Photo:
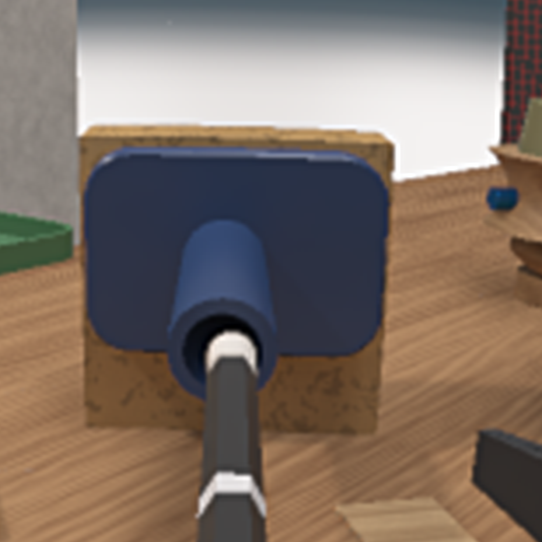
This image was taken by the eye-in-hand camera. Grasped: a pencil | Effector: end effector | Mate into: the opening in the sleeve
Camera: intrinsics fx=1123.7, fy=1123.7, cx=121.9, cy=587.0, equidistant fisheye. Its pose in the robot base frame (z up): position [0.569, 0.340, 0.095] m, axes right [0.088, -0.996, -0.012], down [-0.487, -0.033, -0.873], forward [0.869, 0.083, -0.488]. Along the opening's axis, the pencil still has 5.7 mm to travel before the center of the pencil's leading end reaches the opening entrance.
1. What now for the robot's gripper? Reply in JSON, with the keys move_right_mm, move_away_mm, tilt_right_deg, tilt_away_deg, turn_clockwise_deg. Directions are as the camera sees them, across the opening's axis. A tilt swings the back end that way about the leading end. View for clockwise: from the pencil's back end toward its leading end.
{"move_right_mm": -1.4, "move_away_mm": 1.4, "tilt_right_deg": 0, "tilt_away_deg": 0, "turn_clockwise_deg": 0}
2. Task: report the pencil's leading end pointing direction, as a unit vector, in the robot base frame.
[1.00, 0.00, 0.00]
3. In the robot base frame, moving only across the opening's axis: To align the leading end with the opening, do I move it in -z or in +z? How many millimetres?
-z, 1 mm
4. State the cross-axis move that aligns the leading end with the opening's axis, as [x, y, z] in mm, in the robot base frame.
[0.0, 1.4, -1.4]
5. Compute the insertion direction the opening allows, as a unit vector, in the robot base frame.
[1.00, 0.00, 0.00]
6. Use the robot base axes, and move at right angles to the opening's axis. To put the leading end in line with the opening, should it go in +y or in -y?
+y
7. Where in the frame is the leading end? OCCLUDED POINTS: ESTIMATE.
(231,354)
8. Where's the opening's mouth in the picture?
(222,351)
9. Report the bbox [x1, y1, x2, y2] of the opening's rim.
[182, 313, 262, 389]
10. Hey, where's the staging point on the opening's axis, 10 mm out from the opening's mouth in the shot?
(222,371)
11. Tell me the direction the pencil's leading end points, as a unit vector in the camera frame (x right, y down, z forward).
[0.09, -0.49, 0.87]
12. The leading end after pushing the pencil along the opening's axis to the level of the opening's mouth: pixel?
(231,343)
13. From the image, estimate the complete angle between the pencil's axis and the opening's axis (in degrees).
0.0°
